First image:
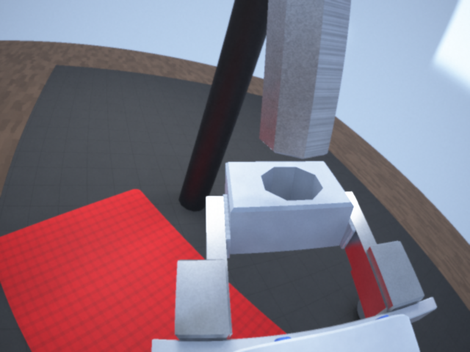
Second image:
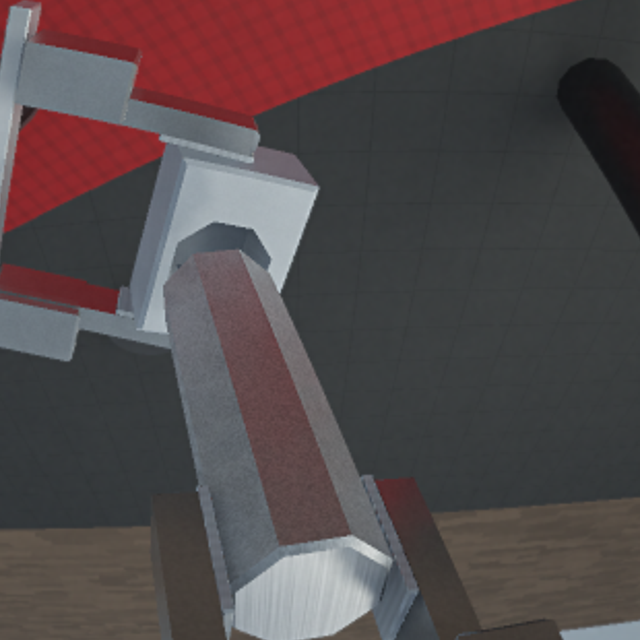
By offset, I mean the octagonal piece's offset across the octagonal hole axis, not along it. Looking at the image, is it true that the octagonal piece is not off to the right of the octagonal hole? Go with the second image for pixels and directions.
Yes

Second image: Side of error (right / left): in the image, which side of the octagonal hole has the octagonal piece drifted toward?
Left

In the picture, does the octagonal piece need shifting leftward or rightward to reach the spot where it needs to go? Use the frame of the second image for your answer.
It needs shifting rightward.

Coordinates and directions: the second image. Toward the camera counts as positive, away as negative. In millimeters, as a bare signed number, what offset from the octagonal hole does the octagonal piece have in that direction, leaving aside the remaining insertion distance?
6.8

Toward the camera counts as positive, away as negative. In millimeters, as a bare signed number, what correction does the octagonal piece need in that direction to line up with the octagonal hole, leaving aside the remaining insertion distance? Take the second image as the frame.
-6.8

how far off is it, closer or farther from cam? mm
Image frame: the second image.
closer, 6.8 mm
